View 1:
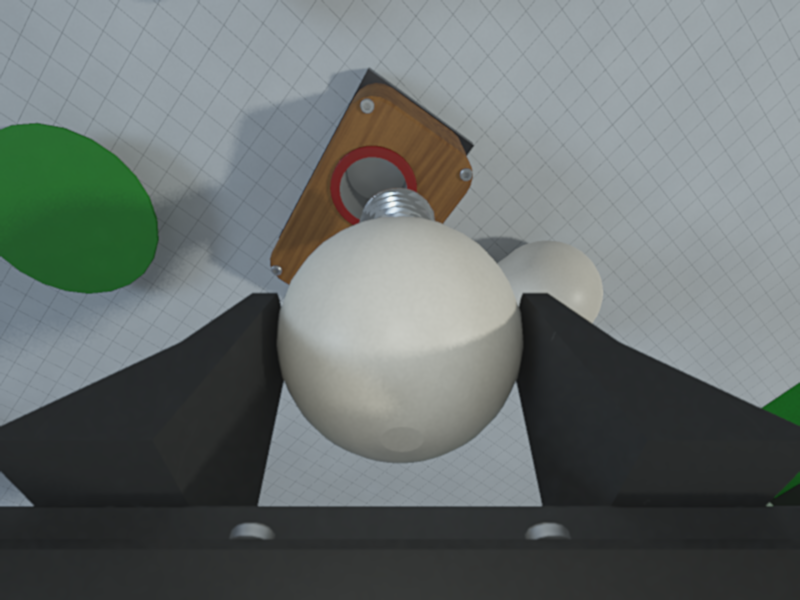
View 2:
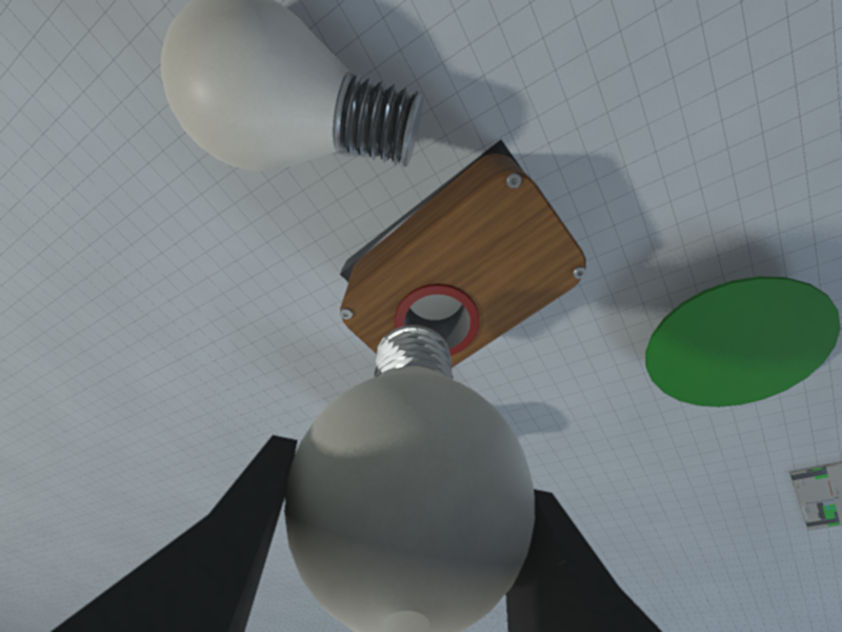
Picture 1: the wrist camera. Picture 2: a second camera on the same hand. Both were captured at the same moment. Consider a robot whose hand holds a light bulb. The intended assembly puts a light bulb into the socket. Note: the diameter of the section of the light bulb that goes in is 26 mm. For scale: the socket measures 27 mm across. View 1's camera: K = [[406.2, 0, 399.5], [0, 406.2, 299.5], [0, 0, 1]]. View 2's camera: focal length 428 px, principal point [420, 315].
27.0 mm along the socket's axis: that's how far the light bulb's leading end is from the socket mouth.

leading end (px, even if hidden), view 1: [397, 221]
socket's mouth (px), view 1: [373, 191]
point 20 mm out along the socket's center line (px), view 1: [370, 211]
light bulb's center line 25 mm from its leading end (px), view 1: [398, 259]
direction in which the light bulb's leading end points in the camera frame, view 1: [-0.01, -0.61, 0.79]
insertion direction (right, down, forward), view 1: [0.00, -0.57, 0.82]
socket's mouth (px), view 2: [437, 323]
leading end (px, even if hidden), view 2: [414, 355]
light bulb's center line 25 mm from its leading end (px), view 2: [412, 400]
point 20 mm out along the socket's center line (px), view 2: [438, 352]
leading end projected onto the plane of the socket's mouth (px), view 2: [414, 316]
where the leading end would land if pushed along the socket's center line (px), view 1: [397, 193]
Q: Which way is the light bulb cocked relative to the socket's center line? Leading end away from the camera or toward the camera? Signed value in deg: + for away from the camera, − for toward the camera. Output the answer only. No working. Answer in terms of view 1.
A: -3
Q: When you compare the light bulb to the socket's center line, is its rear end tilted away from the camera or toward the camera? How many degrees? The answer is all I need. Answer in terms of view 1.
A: 3° away
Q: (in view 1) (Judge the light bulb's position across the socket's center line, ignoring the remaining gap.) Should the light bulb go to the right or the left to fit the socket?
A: It should go to the left.
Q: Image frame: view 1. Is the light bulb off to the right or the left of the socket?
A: It's off to the right.
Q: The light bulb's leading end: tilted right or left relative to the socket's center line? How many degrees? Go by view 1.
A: 1° left
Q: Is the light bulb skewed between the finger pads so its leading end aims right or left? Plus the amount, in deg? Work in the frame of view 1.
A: 1° left
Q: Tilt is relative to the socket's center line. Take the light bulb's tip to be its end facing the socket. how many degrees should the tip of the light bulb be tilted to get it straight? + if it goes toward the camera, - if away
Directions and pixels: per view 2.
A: +3°
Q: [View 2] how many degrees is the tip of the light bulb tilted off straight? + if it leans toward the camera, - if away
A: -3°
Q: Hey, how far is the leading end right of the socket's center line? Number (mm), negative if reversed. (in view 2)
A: -9.0
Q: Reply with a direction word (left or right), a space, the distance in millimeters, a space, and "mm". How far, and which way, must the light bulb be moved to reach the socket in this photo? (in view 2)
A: right 9.0 mm
